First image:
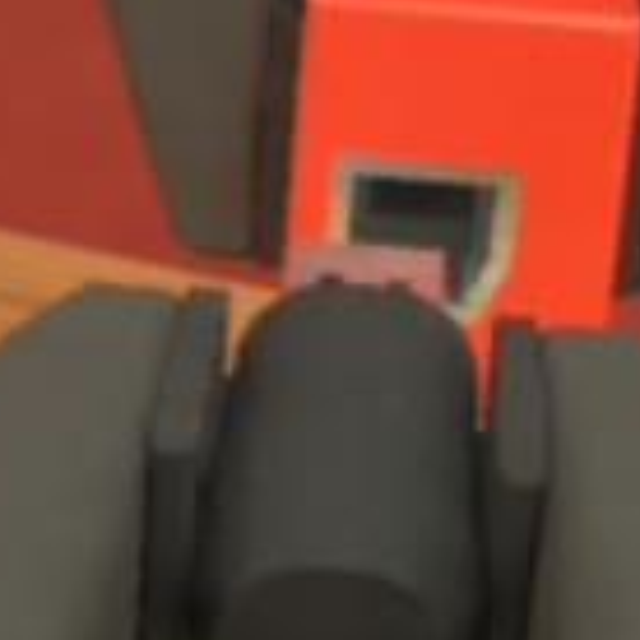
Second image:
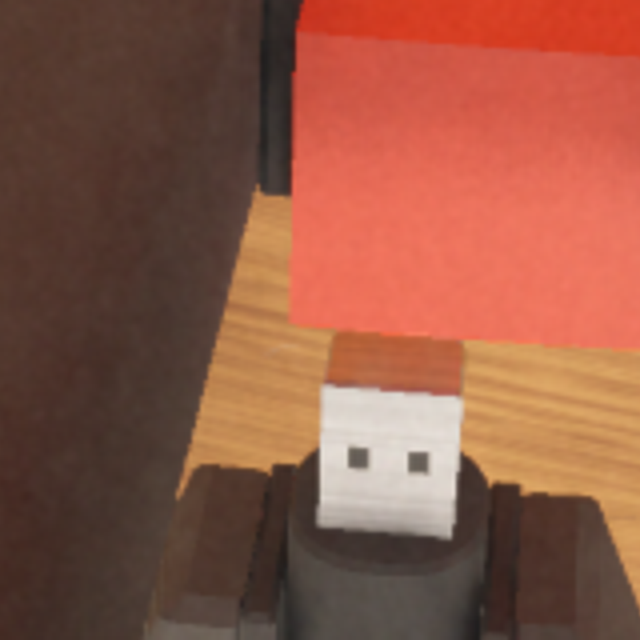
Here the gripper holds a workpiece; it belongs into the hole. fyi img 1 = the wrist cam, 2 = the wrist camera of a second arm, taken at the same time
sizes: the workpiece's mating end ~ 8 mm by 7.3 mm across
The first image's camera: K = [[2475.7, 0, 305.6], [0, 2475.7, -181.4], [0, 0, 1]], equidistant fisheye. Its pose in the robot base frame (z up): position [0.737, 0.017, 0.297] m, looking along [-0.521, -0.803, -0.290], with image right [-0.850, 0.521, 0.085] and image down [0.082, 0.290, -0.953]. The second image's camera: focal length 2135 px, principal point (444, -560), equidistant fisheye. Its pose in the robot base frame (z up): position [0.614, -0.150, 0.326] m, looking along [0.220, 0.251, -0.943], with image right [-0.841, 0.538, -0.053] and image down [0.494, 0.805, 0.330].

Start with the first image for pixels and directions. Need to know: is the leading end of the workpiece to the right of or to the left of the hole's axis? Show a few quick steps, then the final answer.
Leading end at (362, 305), hole at (419, 241)
Gap along the axis ≈ 11.8 mm
Pushed straight in, it lands at (370, 226)
Its miss has a component of 50.4 px left
Scale that way ≈ 17.13 px/mm
Offset = 50.4 / 17.13 = 2.9 mm
Answer: Left
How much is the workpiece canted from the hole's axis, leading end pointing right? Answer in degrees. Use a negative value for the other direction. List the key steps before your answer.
Leading end at (362, 305)
30 mm back along its center line: (336, 577)
If it were straight, that would be at (336, 577)
The difference has a component of 0.0 px left
At about 23.45 px/mm, that's 0.0 / 23.45 = 0.0 mm
Its tail end leans asin(0.0 / 30) = 0° that way
Answer: 0
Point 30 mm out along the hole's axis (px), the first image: (410, 473)
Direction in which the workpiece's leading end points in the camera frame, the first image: [0.06, -0.21, 0.98]
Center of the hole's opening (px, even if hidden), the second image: (460, 185)
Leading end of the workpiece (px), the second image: (397, 349)
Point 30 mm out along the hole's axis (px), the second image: (434, 561)
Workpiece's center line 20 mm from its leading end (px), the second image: (385, 583)
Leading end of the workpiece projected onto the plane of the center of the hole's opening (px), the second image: (406, 187)
